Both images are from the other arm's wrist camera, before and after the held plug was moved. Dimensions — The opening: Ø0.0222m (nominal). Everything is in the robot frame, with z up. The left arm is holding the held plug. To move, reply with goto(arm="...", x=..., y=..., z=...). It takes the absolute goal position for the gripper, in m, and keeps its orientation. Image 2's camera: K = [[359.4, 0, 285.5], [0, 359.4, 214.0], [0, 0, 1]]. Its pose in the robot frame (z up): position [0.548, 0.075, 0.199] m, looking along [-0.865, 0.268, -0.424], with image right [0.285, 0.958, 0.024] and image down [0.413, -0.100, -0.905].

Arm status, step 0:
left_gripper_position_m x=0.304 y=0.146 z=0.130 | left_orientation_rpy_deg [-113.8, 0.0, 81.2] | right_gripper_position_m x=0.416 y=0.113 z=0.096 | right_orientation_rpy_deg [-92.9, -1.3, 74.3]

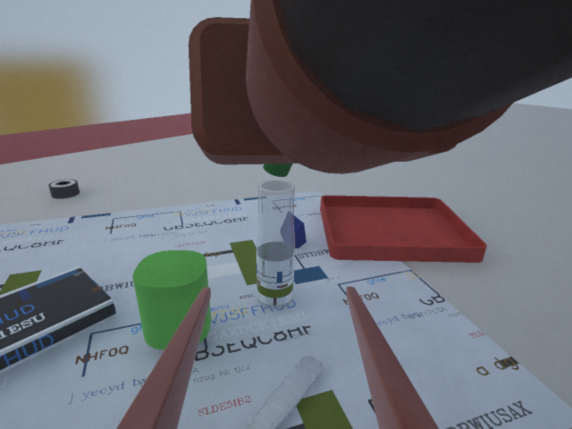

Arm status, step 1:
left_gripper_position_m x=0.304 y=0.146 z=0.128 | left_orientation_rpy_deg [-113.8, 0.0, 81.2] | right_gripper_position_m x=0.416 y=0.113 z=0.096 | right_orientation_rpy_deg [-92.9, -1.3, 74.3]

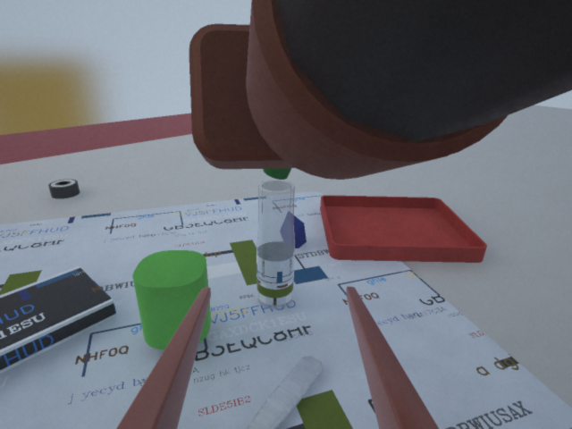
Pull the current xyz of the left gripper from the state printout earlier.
x=0.304 y=0.146 z=0.128
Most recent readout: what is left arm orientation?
[-113.8, 0.0, 81.2]
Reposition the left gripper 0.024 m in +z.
goto(arm="left", x=0.304, y=0.146, z=0.152)
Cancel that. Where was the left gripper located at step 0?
x=0.304 y=0.146 z=0.130
